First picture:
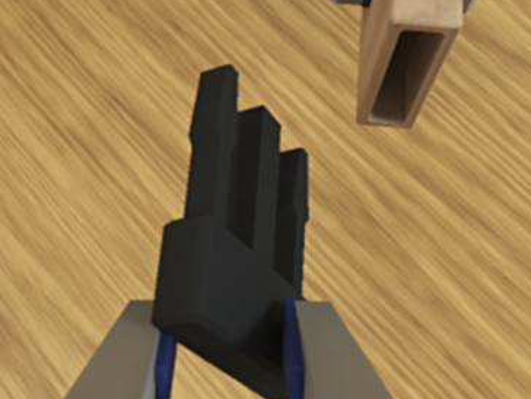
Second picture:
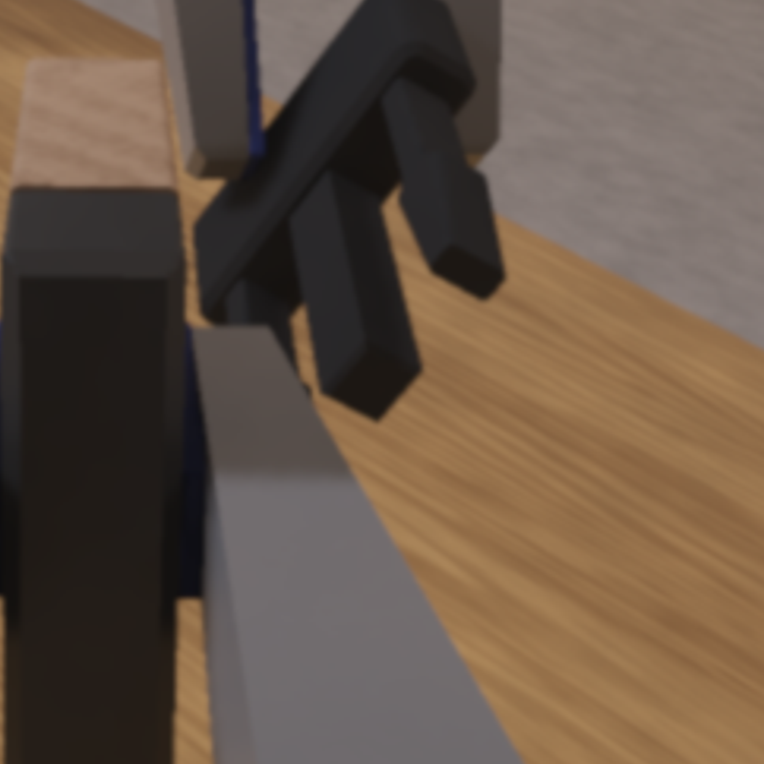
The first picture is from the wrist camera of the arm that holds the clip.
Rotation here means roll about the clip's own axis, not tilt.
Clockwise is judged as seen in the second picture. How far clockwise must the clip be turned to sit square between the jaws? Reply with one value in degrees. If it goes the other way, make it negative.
-30
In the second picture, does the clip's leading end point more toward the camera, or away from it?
Toward
